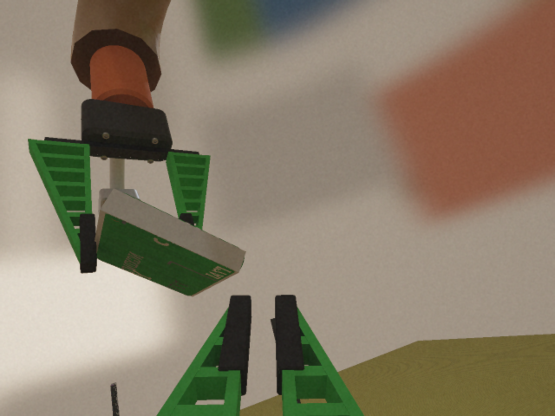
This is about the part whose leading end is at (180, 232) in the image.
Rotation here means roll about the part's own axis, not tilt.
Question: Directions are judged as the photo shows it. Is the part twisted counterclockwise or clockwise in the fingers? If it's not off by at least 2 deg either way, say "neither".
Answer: Clockwise
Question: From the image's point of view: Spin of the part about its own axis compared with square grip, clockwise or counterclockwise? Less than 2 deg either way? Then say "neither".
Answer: Clockwise
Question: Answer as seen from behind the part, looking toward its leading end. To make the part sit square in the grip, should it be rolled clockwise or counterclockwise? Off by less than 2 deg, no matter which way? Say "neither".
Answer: Clockwise
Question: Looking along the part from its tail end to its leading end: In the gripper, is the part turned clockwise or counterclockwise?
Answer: Counterclockwise
